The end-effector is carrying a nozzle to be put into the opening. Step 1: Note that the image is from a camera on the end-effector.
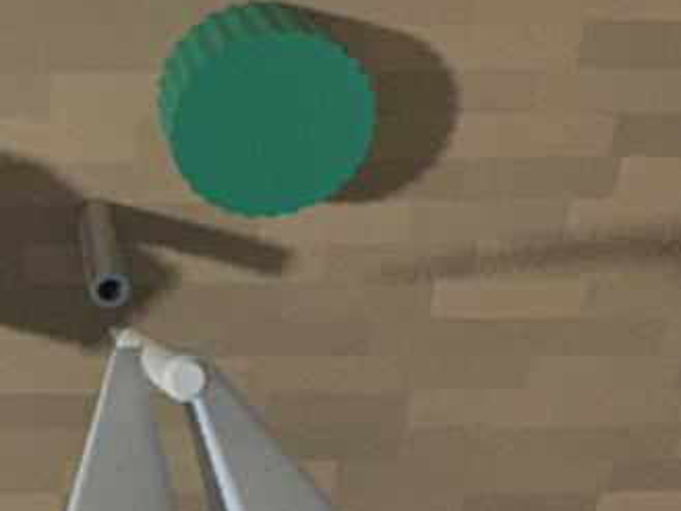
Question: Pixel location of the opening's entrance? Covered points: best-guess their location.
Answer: [110, 290]

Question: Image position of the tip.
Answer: [112, 329]

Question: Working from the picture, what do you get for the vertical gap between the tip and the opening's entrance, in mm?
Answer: 22 mm

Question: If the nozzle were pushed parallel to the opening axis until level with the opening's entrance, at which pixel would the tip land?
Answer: [102, 279]

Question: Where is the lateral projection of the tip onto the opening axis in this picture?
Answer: [120, 341]

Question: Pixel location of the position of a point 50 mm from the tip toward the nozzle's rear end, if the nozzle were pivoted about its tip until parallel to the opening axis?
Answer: [141, 476]

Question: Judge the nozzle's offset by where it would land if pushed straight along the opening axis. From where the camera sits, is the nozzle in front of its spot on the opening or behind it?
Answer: in front

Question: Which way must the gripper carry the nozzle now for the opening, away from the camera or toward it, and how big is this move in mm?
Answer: Away from the camera, 3 mm.

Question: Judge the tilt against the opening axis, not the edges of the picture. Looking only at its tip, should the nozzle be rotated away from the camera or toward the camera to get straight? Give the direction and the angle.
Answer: Toward the camera, 27°

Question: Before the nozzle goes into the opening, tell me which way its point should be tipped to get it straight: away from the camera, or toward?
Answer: Toward

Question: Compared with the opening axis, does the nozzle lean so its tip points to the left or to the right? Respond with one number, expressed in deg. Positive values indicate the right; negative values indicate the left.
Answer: -6
